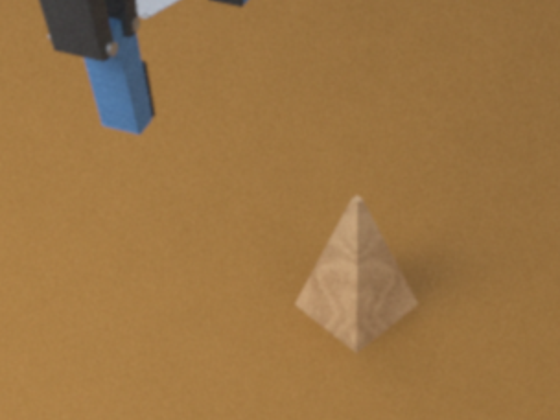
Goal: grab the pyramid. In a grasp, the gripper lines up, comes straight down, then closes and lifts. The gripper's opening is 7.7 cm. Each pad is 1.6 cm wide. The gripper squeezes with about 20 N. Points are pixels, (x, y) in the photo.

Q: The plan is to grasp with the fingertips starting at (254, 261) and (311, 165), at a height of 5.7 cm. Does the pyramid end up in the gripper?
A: No.
